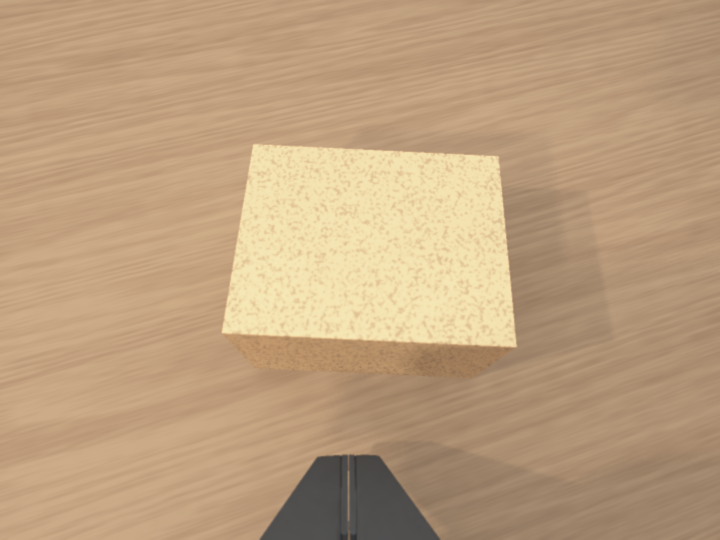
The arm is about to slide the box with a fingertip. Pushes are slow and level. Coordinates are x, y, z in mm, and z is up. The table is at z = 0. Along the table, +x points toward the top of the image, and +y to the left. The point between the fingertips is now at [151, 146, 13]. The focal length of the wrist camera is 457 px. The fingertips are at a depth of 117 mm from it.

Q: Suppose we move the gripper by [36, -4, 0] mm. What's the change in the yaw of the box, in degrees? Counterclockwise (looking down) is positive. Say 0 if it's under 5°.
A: 0

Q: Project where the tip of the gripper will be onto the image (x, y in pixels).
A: [365, 325]
